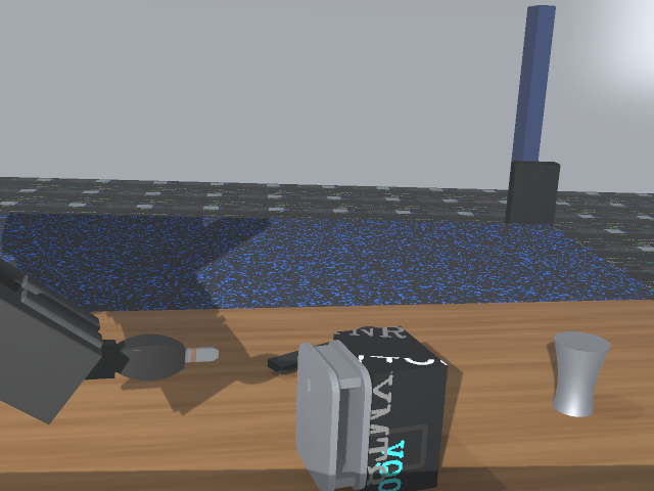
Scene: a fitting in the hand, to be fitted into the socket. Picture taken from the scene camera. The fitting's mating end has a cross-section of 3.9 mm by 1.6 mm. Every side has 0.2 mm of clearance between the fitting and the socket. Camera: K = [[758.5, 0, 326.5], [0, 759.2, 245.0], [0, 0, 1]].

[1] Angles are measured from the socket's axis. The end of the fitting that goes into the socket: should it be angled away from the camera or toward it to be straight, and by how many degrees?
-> Toward the camera, 5.1°

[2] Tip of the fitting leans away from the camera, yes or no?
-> Yes

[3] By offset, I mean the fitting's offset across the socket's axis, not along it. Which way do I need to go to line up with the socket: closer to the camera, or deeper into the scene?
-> Deeper into the scene.

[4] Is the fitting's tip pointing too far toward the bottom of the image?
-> Yes

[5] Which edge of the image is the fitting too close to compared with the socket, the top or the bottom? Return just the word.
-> top

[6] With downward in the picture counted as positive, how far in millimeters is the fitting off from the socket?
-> -12 mm

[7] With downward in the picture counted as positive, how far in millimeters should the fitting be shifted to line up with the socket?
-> +12 mm
